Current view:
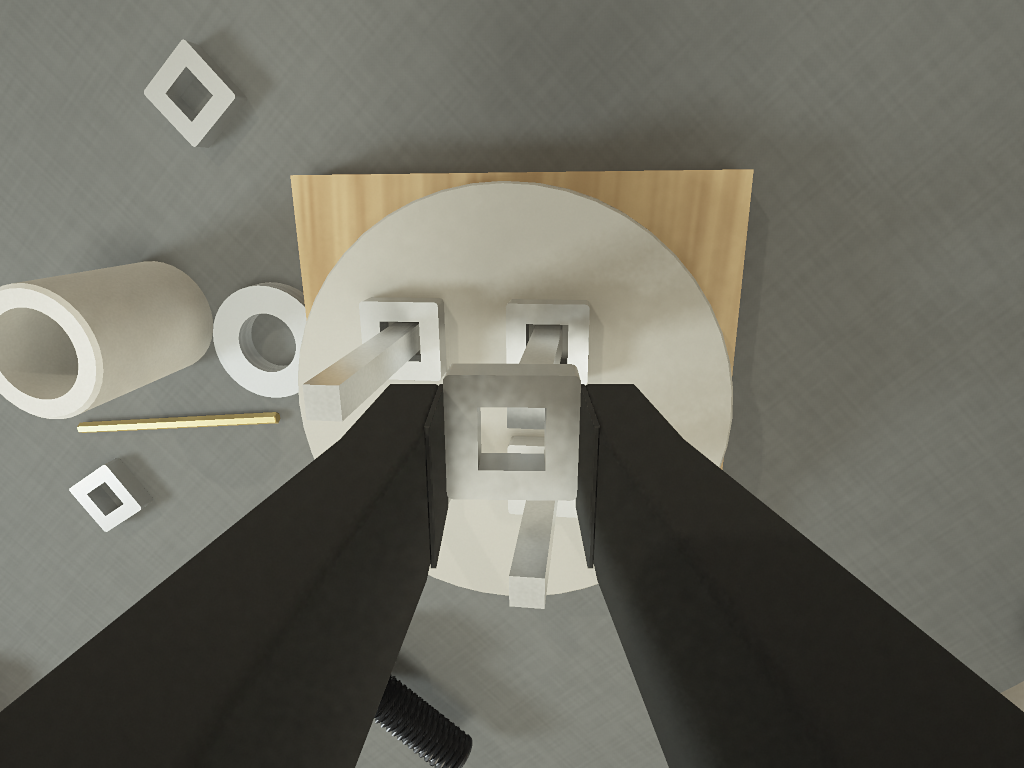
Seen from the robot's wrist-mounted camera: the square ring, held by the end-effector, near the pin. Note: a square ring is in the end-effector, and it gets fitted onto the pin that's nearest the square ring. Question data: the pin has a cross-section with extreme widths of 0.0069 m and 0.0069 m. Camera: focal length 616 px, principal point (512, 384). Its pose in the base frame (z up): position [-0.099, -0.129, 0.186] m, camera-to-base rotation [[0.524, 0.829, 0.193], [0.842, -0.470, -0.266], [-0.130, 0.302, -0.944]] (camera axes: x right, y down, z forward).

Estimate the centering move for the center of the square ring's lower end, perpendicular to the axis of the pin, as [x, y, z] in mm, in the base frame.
[1.3, 0.8, 0.0]

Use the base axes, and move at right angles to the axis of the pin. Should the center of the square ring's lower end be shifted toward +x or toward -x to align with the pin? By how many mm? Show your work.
Move to the right ≈ 1.5 mm, along [0.75, 0.66, 0.00]
Move away from the viewer ≈ 0.2 mm, along [0.66, -0.75, 0.00]
x: 1.5 × 0.75 + 0.2 × 0.66 = 1.3 mm
Final answer: +x, 1.3 mm

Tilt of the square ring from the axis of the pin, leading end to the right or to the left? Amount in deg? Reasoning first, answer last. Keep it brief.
Leading end at (512, 423)
10 mm back along its center line: (511, 448)
If it were straight, that would be at (504, 448)
The difference has a component of 6.7 px to the right
At about 6.83 px/mm, that's 6.7 / 6.83 = 1.0 mm
Its rear end leans asin(1.0 / 10) = 6° that way, so its leading end points to the left
Final answer: Left, 6°

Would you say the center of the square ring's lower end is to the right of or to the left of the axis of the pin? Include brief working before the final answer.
Leading end at (512, 423), pin at (526, 410)
Gap along the axis ≈ 8.2 mm
Pushed straight on, it lands at (518, 406)
Its miss has a component of 8.5 px to the left
Scale that way ≈ 5.73 px/mm
Offset = 8.5 / 5.73 = 1.5 mm
Final answer: Left

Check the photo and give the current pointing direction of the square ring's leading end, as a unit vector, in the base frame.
[-0.05, -0.09, -0.99]

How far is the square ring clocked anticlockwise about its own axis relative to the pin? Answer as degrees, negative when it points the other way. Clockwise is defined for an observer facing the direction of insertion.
-1

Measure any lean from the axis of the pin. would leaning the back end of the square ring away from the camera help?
yes

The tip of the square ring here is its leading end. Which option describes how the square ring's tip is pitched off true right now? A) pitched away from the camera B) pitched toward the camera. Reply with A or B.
A

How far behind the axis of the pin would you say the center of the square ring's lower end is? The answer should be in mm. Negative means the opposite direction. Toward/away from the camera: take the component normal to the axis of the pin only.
-0.2
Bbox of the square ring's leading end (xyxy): [448, 362, 577, 481]
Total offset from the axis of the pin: 1.5 mm
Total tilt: 6°
